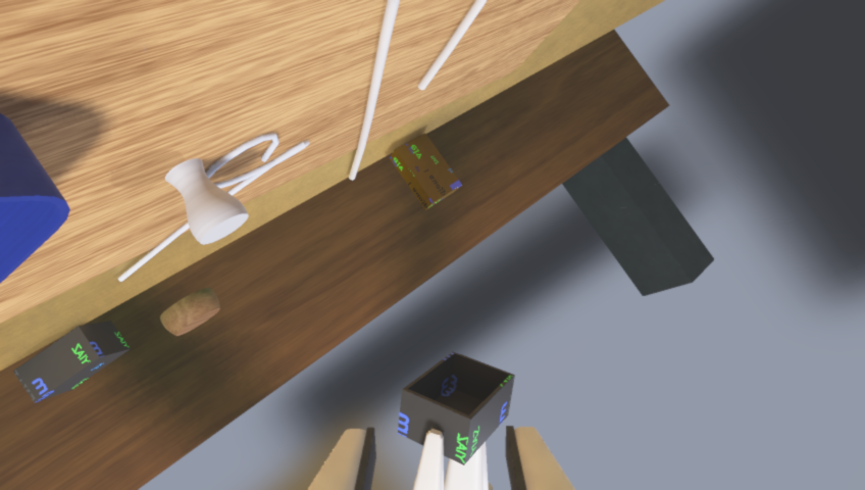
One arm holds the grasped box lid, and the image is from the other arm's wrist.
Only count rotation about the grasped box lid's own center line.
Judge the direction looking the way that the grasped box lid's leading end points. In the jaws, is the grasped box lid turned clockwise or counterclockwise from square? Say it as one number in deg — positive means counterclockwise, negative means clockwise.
9
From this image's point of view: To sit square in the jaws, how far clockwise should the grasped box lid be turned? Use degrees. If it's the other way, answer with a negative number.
-9
